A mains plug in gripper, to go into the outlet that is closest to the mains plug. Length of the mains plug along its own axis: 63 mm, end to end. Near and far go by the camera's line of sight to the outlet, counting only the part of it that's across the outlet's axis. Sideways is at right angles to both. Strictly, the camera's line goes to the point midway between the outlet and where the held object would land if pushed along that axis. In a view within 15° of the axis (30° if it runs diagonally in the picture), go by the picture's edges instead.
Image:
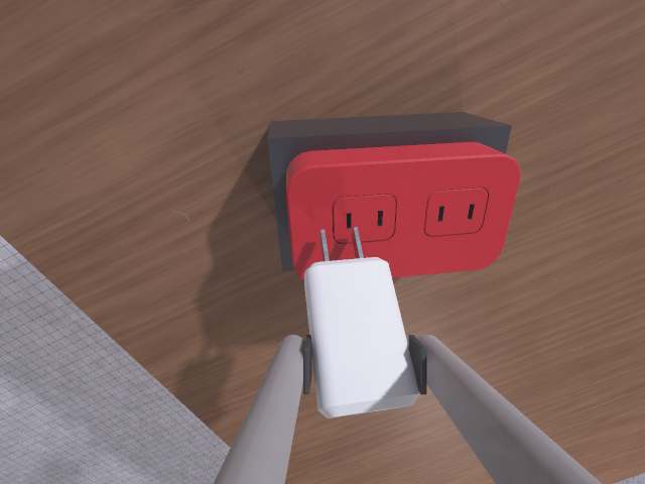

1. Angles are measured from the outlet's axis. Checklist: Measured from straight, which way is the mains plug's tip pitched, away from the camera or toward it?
The tip is pitched 32° toward the camera.
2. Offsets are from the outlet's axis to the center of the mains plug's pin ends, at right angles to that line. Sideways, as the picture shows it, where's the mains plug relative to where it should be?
Too far left
